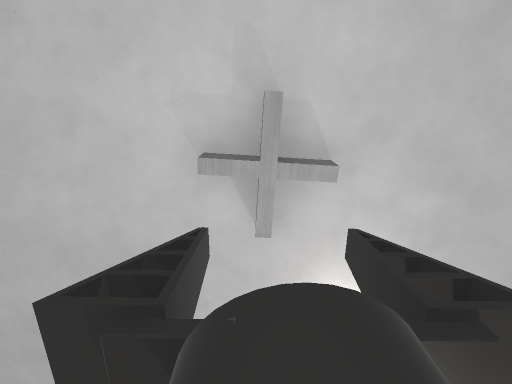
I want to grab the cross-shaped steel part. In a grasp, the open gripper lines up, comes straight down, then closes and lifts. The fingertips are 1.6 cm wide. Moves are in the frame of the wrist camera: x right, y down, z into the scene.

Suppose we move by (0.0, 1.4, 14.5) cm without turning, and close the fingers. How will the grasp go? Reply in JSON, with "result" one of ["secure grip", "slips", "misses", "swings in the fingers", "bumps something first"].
{"result": "swings in the fingers"}

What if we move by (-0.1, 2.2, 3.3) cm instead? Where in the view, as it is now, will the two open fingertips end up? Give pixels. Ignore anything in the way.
(217, 268) and (326, 269)

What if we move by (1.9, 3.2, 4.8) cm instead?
(251, 277) and (351, 278)

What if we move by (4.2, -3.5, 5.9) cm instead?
(283, 176) and (378, 177)

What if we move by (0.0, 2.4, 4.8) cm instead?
(221, 264) and (321, 265)

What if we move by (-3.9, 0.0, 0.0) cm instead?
(127, 242) and (264, 243)

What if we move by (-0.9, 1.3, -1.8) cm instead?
(179, 282) and (339, 284)

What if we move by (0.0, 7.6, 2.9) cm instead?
(217, 361) and (329, 362)

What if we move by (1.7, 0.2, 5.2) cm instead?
(247, 230) and (345, 231)
